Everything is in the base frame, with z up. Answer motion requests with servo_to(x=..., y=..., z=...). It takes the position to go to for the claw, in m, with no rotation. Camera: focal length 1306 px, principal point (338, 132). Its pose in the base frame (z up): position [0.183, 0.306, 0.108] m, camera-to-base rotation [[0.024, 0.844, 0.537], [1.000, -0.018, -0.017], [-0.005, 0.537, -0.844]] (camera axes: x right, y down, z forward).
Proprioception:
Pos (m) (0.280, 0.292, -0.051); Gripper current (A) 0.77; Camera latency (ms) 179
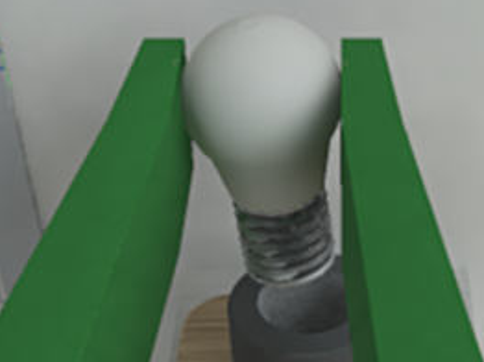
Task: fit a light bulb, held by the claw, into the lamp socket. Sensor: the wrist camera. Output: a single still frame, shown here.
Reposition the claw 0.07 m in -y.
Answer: servo_to(x=0.280, y=0.222, z=-0.051)
